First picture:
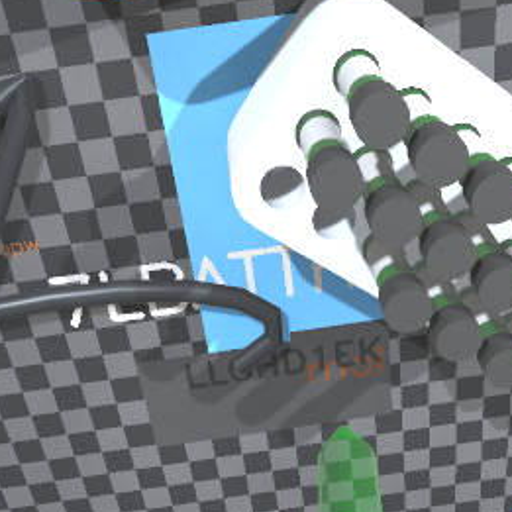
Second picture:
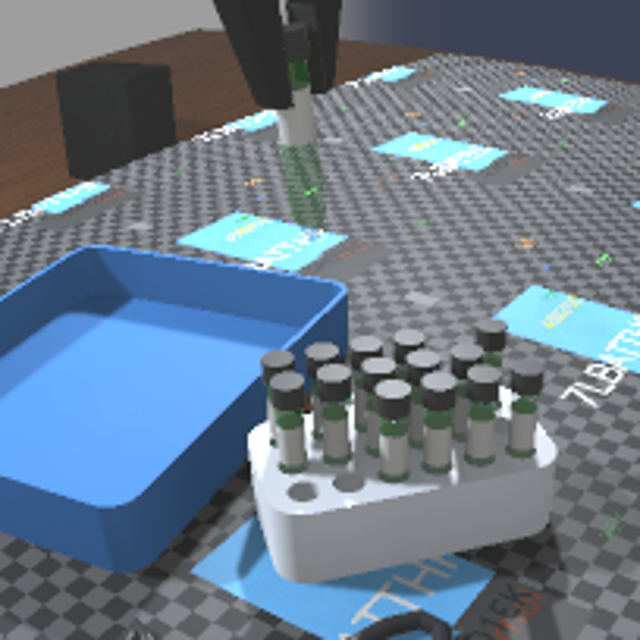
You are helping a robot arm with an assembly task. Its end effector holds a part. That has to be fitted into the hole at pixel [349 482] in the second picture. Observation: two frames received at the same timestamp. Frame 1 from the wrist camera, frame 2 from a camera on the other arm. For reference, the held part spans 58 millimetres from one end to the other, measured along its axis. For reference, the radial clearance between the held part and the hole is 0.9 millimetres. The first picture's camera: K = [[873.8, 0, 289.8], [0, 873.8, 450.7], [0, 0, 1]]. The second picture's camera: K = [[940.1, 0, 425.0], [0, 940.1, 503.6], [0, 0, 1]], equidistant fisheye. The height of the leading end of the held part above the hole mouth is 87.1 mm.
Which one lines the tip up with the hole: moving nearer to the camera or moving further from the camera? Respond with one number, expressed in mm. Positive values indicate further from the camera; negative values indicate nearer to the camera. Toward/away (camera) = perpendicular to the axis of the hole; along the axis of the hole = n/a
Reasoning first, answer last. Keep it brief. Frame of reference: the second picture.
The second picture: tip at (313, 239), hole at (349, 482)
The first picture: tip at (344, 431), hole at (334, 219)
Let g be the gap along the axis, d the offset away from the second picture's camera, and s the offset to the right in the second picture
s ≈ -7.3 mm
In the second picture it looks 65.0 mm out along the axis: 0.79 g + 0.61 d + 0.01 s = 65.0
In the first picture it looks -9.2 mm across the axis (right is positive): 0.91 d + 0.42 s = -9.2
Solving: g = 87.6 mm, d = -6.7 mm
So: 6.7

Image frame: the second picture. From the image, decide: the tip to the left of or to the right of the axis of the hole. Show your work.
Tip at (313, 239), hole at (349, 482)
Gap along the axis ≈ 87.1 mm
Pushed straight in, it lands at (327, 496)
Its miss has a component of 22.7 px to the left
Scale that way ≈ 3.13 px/mm
Offset = 22.7 / 3.13 = 7.3 mm
So: Left

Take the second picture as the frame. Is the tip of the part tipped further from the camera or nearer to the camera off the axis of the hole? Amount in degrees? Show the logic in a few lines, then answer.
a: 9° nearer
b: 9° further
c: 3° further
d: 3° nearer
If it were straight, the part would be seen about 68° from end-on
It's seen about 65° from end-on
Its back end leans 68 - 65 = 3° nearer to the camera, so its tip points further from the camera
So: c
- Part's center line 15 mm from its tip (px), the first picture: (348, 487)
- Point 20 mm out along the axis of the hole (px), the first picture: (345, 254)
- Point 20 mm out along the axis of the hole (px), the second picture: (347, 431)
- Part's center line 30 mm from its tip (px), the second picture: (298, 134)
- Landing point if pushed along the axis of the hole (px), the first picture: (293, 218)
